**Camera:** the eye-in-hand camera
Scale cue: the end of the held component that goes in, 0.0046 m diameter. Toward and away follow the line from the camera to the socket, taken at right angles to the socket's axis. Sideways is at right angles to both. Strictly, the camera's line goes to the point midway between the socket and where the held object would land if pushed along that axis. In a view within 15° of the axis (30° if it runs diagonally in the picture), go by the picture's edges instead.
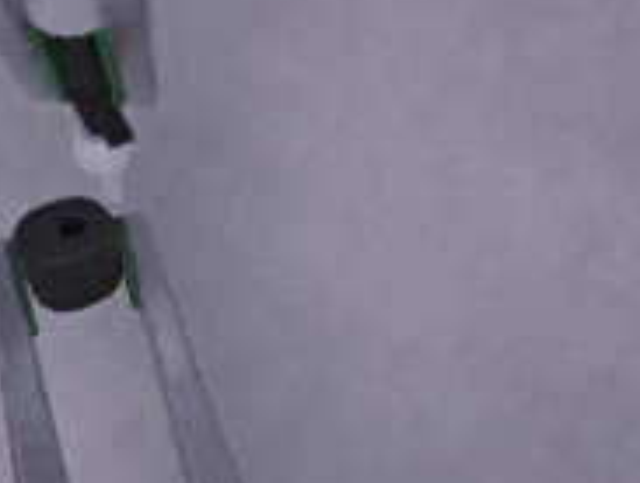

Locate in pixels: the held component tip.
(112, 191)
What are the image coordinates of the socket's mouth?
(71, 226)
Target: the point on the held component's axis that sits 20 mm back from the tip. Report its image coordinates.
(97, 121)
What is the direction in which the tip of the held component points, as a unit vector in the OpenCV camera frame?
[-0.09, 0.52, 0.85]
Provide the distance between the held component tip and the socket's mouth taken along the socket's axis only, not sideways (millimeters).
2.6
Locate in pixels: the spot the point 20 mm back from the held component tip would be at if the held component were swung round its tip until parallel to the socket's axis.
(95, 112)
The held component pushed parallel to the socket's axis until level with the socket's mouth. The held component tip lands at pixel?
(114, 200)
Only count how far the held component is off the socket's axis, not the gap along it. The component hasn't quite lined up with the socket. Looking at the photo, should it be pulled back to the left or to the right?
It should be pulled back to the left.
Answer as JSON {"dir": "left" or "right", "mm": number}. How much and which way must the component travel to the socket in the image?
{"dir": "left", "mm": 8.8}
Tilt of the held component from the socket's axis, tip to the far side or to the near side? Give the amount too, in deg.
7° to the far side
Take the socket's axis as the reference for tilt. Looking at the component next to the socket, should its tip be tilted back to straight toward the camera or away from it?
Its tip should be tilted back toward the camera.
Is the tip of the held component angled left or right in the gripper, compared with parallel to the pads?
Left
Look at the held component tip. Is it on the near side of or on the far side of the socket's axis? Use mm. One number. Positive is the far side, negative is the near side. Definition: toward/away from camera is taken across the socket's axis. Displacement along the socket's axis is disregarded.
+4.0
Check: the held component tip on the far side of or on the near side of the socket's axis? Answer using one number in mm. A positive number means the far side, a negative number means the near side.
+4.0
